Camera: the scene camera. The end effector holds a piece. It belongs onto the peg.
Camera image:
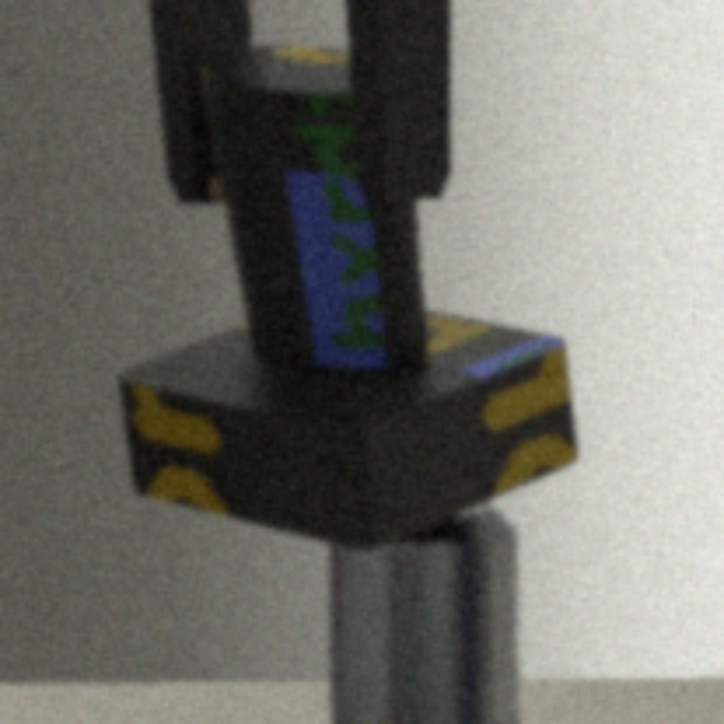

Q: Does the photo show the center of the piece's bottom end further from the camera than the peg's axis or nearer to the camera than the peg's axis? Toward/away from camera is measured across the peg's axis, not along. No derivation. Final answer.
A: Nearer
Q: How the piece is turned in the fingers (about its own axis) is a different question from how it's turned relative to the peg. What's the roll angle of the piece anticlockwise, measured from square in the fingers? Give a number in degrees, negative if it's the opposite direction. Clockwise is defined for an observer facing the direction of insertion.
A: 4
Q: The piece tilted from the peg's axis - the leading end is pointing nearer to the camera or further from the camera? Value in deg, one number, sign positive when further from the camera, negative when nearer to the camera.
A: 9
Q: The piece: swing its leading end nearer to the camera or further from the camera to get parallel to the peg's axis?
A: Nearer
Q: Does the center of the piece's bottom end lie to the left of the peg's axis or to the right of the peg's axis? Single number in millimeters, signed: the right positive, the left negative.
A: -5
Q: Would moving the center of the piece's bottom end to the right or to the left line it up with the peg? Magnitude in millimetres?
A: 5 mm right
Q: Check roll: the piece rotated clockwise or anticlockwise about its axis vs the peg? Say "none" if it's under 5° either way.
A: none
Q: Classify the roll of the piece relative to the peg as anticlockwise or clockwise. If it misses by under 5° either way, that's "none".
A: none
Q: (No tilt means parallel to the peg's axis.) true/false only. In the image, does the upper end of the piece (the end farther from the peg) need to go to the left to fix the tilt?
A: false
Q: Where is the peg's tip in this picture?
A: (421, 503)
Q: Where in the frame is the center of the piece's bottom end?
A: (355, 477)
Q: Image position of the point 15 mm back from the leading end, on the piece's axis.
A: (327, 269)
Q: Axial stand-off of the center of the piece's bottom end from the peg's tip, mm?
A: 3 mm
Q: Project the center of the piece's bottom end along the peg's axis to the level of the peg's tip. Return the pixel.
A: (355, 520)
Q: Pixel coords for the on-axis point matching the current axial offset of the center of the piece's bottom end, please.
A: (421, 461)
